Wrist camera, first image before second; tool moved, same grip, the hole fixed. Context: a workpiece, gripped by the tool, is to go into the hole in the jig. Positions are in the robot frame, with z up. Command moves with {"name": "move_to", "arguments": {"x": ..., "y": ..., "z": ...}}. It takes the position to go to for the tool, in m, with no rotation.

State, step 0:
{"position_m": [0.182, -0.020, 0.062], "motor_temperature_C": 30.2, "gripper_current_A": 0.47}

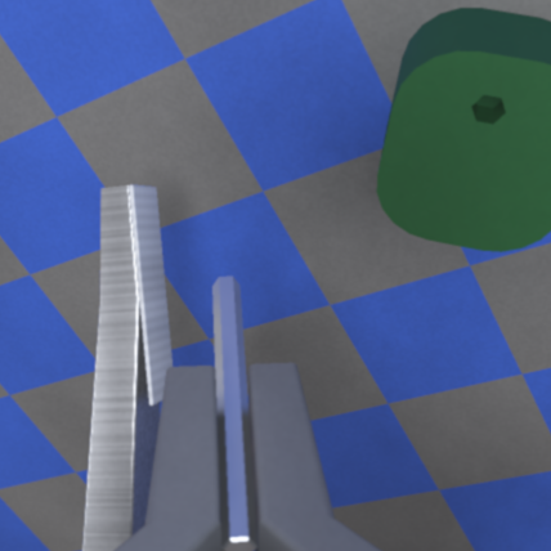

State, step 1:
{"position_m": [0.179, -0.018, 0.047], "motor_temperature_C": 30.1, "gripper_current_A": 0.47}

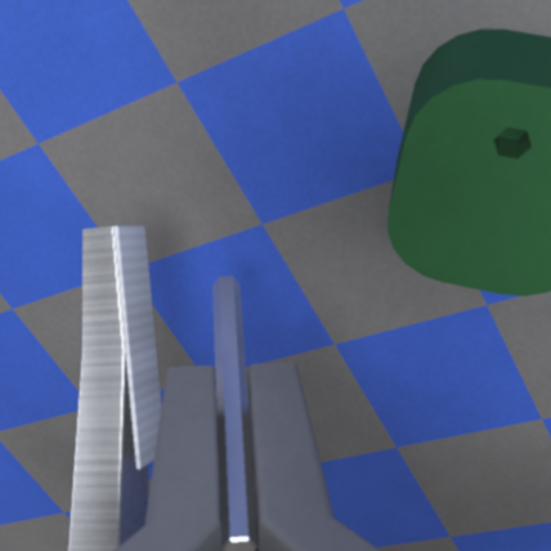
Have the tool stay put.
{"name": "move_to", "arguments": {"x": 0.179, "y": -0.018, "z": 0.047}}

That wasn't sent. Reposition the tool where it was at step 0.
{"name": "move_to", "arguments": {"x": 0.182, "y": -0.020, "z": 0.062}}
